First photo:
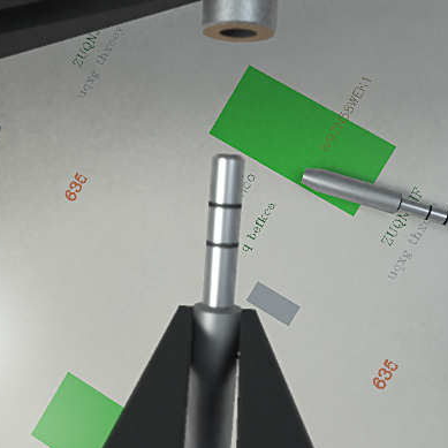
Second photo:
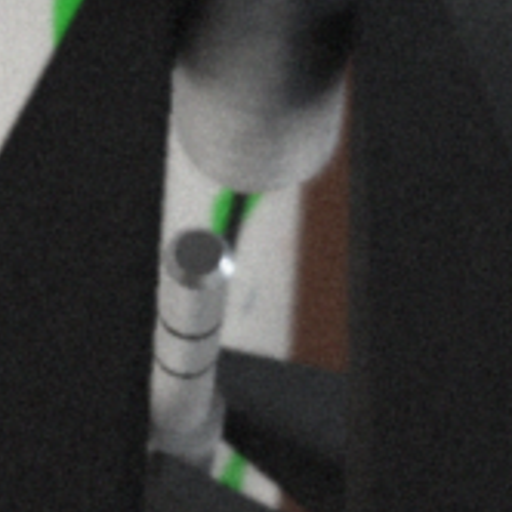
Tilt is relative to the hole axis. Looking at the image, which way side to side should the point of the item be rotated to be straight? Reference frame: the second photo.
Left
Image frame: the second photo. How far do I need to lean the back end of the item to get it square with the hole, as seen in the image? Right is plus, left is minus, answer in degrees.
3.2°
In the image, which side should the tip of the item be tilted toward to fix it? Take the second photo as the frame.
Left
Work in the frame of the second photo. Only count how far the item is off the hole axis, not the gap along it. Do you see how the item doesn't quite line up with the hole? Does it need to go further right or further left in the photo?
It needs to go further right.
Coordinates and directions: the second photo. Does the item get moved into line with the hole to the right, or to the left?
right
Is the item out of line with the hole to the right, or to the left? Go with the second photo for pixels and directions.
left
